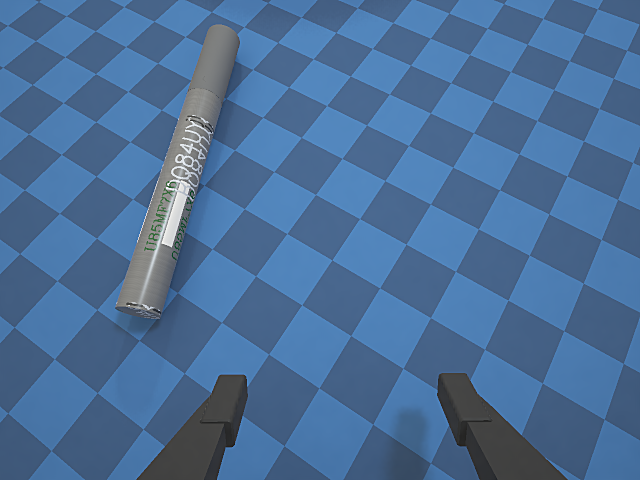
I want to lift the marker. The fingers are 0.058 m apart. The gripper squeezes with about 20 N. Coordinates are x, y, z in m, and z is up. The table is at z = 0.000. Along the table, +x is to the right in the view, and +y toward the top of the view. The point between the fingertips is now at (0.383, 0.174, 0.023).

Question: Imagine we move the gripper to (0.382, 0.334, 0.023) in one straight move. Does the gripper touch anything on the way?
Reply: No.
